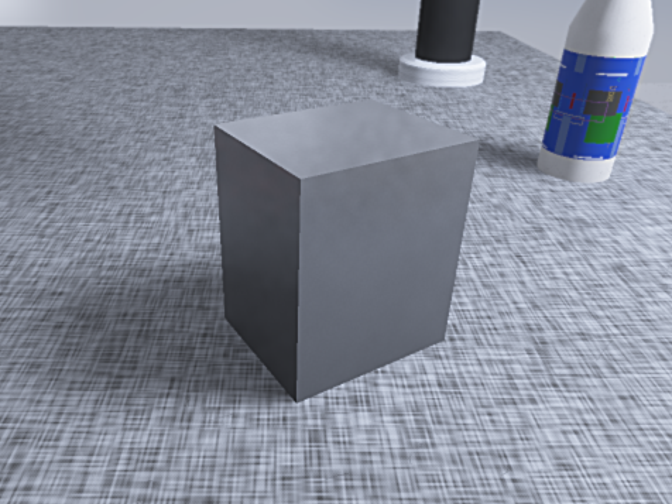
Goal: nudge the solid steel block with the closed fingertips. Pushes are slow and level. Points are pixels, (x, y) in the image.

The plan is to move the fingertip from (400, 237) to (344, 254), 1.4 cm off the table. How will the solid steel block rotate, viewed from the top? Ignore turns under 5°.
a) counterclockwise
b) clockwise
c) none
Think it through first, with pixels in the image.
In the image, it goes mostly left.
The center of mass is at (337, 239). Projected to the push's height, it's at (333, 299).
The push's line passes above the center of mass.
Pushing left, above the center of mass, turns it counterclockwise.
Answer: a
